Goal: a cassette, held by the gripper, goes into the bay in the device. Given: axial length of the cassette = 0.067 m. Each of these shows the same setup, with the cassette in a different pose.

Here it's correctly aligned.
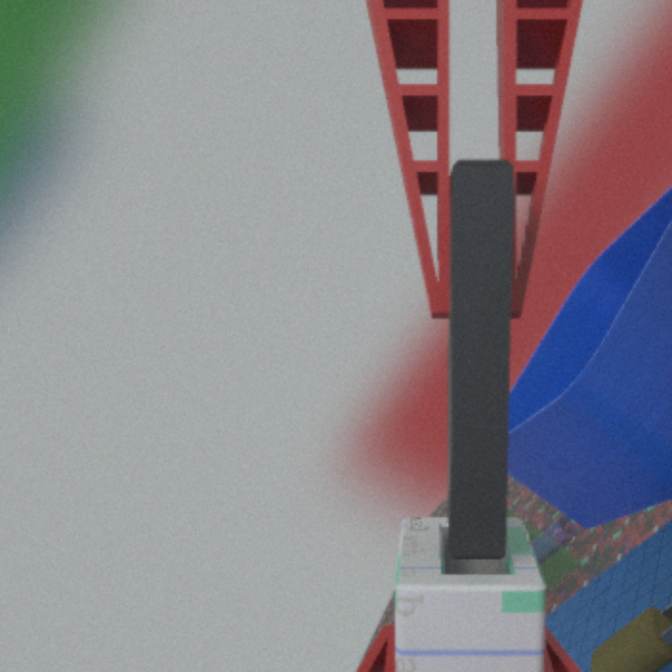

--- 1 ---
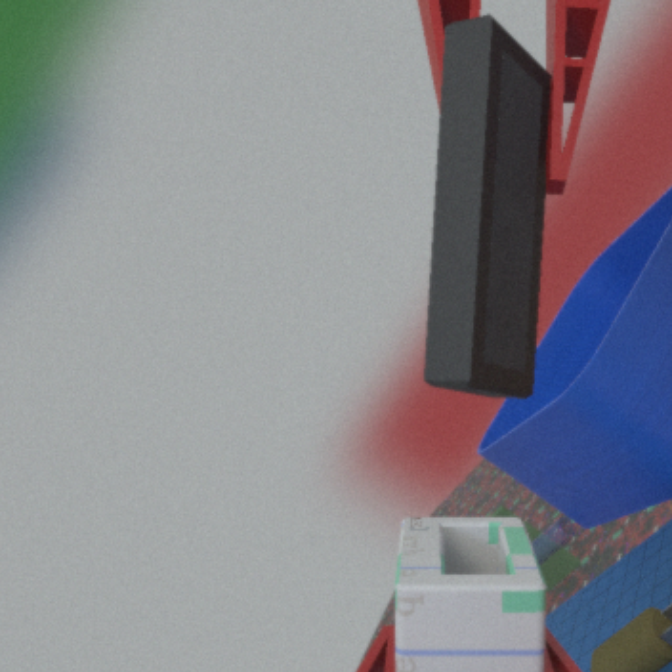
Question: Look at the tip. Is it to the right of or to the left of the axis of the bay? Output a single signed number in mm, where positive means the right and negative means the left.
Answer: 1.0

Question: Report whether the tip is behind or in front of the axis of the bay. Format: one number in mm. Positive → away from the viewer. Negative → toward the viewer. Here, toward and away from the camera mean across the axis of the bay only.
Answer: 10.3

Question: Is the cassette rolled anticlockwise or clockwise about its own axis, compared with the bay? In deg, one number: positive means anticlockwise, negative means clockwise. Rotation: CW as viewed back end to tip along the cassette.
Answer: -31

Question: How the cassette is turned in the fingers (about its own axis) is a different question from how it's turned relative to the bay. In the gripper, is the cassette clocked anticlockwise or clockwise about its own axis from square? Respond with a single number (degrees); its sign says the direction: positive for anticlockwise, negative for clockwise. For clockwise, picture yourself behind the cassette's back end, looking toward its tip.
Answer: -31

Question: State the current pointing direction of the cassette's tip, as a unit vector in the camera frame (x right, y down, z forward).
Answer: [-0.06, 1.00, 0.01]

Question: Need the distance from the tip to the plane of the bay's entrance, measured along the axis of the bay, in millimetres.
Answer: 28.0

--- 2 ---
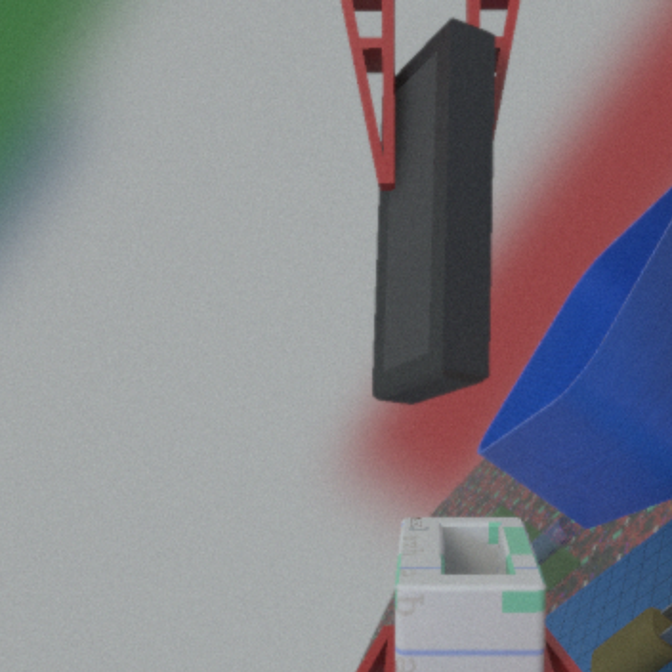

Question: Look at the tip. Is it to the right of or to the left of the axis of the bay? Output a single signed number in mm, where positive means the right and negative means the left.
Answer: -9.1

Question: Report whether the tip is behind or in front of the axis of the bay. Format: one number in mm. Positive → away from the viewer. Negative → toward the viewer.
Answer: 3.4

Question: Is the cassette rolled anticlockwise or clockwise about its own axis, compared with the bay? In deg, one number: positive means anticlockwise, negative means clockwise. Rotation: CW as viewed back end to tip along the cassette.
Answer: 29

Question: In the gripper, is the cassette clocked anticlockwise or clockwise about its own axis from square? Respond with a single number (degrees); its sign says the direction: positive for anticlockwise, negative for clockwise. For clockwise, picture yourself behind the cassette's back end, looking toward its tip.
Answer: 30

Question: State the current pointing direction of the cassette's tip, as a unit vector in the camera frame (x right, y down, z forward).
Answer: [-0.03, 0.99, -0.13]

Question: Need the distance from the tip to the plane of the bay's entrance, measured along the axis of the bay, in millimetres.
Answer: 29.2

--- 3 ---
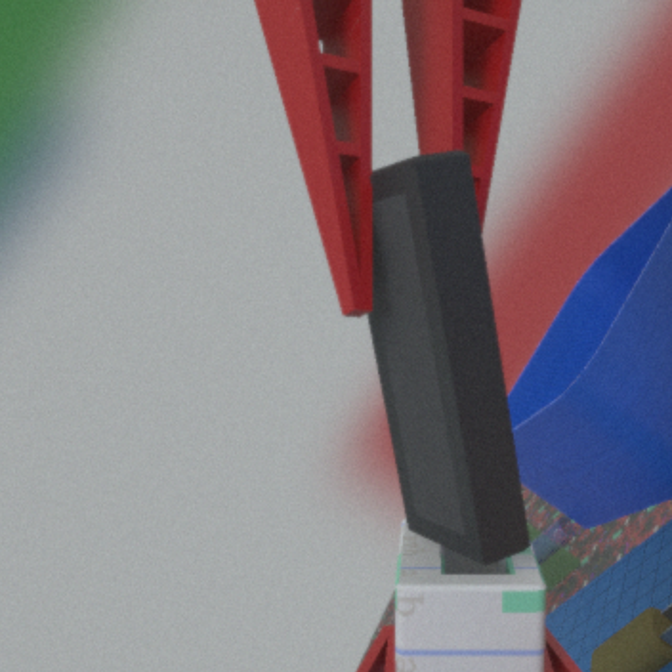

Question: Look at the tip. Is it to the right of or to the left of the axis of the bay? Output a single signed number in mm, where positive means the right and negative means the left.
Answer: -1.4

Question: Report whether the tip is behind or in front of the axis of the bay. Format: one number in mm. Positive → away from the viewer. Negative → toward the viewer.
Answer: -5.4

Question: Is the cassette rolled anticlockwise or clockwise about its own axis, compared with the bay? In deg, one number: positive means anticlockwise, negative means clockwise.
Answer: 29

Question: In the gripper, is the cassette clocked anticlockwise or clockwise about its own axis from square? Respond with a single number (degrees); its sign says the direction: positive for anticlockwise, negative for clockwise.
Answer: -1

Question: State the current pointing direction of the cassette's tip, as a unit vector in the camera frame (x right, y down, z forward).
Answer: [0.17, 0.95, 0.25]

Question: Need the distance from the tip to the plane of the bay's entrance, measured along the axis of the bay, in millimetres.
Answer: 2.5

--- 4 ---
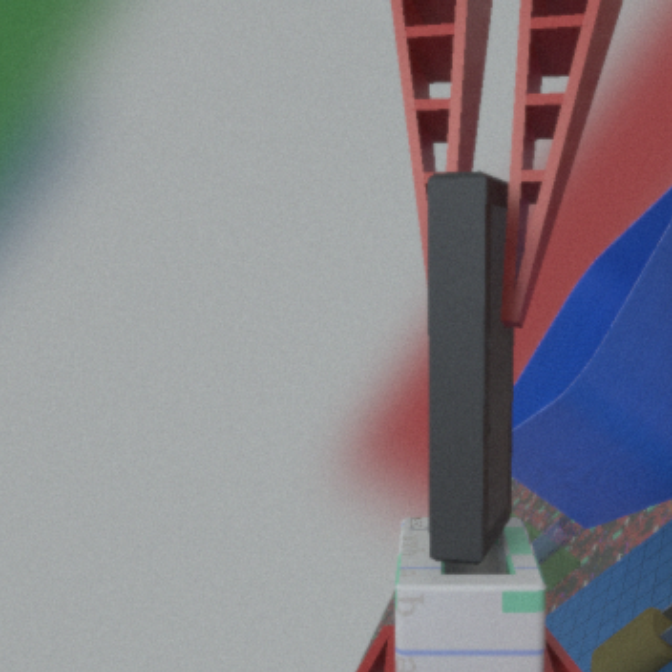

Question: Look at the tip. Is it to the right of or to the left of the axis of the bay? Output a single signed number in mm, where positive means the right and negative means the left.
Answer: -0.3

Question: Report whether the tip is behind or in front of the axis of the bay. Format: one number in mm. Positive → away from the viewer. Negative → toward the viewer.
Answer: 2.4

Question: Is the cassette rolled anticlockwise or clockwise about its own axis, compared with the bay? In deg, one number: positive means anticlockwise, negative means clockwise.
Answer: -16

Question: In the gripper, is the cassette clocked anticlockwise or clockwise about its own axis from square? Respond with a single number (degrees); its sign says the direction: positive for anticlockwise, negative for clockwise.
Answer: 0

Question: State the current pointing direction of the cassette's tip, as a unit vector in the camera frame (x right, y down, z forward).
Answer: [0.00, 0.97, 0.23]

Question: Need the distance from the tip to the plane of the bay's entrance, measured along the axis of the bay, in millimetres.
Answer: 0.2
